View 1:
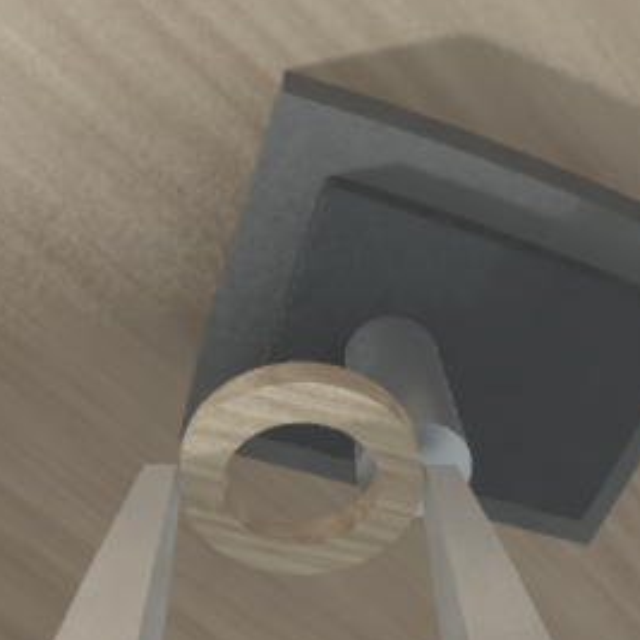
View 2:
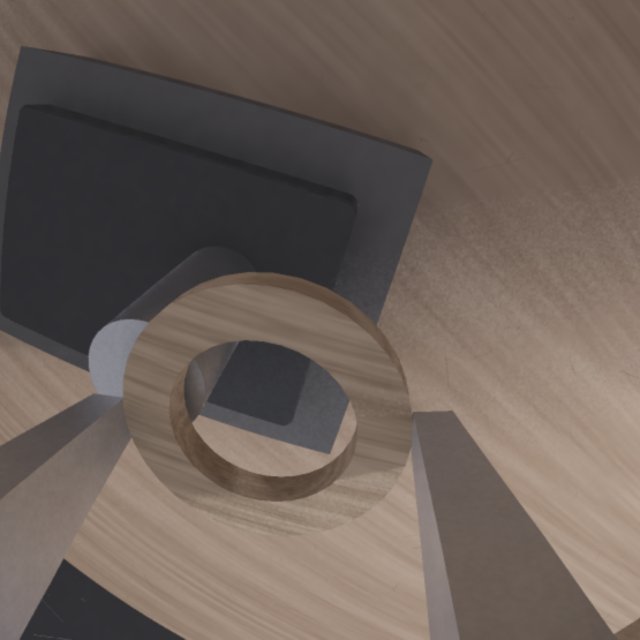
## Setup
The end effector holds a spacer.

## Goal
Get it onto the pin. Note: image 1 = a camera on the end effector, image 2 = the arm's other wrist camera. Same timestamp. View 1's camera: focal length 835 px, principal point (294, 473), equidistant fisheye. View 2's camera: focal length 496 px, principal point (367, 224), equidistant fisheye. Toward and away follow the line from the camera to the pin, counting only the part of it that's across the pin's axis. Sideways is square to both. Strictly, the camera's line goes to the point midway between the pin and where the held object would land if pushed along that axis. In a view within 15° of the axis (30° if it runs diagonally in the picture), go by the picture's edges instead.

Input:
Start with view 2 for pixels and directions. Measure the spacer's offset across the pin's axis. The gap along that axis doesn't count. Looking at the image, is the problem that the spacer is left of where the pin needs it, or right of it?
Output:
It's right of it.
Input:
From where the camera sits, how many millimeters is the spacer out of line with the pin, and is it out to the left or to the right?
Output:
20.2 mm, to the right
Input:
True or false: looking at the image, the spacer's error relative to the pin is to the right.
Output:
True
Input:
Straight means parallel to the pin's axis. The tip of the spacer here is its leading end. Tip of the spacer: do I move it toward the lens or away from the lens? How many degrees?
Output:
Toward the lens, 2.7°
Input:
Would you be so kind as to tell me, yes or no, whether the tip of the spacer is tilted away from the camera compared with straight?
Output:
Yes
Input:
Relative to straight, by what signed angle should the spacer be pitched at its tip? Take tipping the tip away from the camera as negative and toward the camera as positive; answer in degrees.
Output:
+2.7°
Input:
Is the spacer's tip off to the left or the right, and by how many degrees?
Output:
The right, 1.9°
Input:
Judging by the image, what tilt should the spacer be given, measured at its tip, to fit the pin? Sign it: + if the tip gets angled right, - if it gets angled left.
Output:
-1.9°
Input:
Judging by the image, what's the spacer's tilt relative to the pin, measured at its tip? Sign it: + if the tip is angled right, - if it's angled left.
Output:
1.9°
